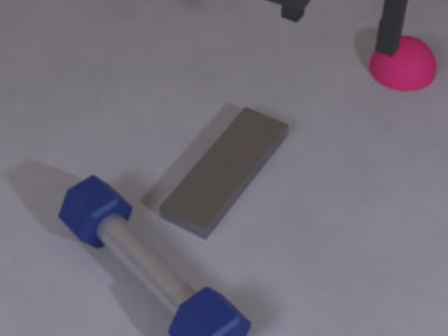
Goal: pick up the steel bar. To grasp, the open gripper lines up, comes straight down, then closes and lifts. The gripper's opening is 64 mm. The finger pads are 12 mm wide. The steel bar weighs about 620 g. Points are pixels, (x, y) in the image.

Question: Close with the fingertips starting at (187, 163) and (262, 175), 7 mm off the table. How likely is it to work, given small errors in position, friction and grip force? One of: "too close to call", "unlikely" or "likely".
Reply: too close to call
